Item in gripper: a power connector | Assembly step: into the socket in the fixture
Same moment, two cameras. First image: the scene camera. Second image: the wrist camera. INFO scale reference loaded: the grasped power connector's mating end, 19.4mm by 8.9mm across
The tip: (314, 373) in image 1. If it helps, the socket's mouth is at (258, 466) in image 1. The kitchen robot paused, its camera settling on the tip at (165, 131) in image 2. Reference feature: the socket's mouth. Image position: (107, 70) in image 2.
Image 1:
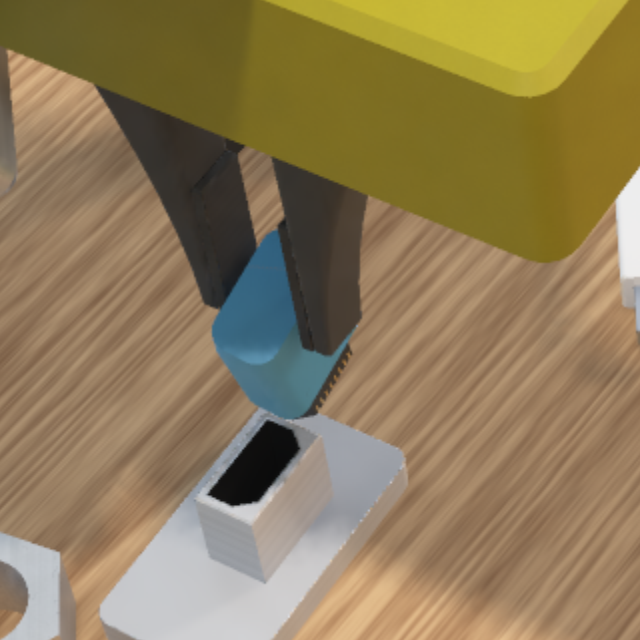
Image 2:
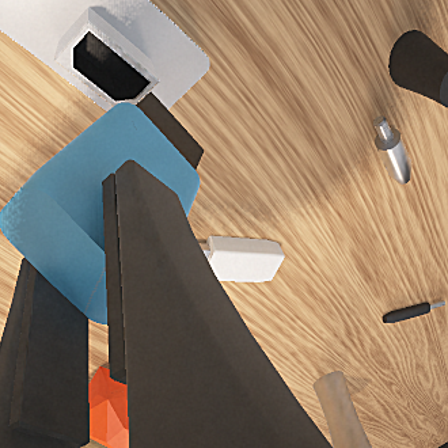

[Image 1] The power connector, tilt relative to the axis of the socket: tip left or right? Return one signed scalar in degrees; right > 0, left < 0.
6

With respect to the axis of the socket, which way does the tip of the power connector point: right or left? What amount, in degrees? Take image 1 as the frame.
Right, 6 degrees

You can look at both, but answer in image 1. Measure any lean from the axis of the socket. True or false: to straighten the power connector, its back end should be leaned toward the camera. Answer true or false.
false

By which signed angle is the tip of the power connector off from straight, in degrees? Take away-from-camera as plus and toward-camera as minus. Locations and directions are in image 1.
+24°

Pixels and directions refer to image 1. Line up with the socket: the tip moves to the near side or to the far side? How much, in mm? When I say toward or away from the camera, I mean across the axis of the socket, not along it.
Near side, 13.6 mm

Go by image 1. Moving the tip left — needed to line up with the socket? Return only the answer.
Yes

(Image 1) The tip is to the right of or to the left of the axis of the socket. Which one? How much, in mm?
Right, 13.9 mm
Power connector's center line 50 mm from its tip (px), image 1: (272, 300)
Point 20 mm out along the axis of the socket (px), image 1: (242, 399)
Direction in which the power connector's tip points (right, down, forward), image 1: [0.03, 0.28, 0.96]
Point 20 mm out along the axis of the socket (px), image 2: (111, 103)
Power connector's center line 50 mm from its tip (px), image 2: (78, 250)
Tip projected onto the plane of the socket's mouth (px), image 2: (161, 119)
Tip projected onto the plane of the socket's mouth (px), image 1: (318, 395)

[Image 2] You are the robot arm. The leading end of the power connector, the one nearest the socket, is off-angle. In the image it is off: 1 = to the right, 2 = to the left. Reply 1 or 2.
1

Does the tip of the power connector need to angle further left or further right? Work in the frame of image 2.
Further left
